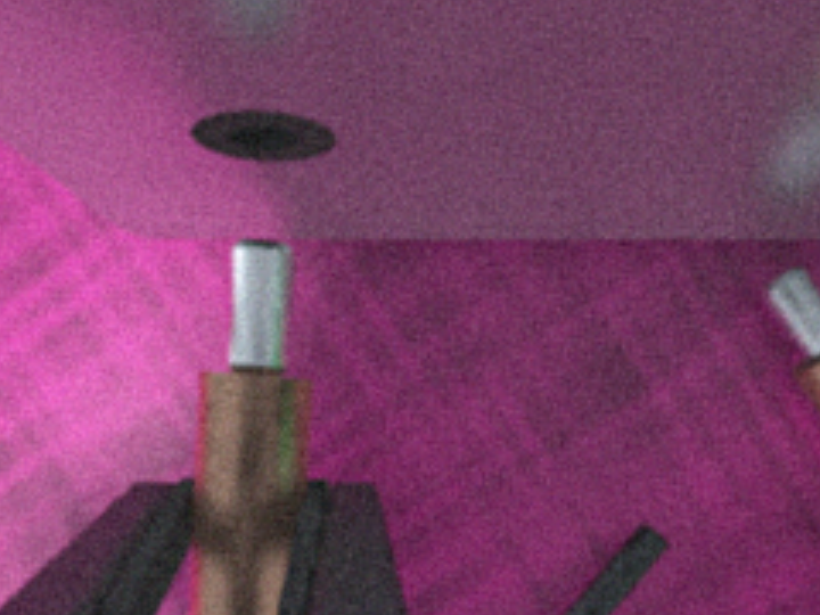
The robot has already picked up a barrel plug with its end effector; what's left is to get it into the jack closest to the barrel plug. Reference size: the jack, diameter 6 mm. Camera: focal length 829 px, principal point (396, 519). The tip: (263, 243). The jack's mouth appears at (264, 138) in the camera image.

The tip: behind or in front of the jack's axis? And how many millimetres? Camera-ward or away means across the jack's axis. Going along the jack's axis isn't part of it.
behind, 0.1 mm

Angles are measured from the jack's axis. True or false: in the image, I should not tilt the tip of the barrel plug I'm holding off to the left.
False

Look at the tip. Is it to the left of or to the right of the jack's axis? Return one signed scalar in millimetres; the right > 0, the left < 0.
-0.1

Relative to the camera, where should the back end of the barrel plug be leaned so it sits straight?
Toward the camera

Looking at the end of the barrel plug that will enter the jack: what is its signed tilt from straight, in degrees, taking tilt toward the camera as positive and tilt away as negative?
3°
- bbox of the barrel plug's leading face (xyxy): [240, 238, 286, 247]
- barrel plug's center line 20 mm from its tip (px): (251, 479)
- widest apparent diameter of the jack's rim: 74 px
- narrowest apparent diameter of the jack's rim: 25 px
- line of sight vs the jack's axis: 71 degrees
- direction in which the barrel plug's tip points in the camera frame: [0.08, -0.99, -0.15]
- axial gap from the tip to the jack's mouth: 8.5 mm
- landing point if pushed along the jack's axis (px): (262, 138)
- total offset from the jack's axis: 0.2 mm
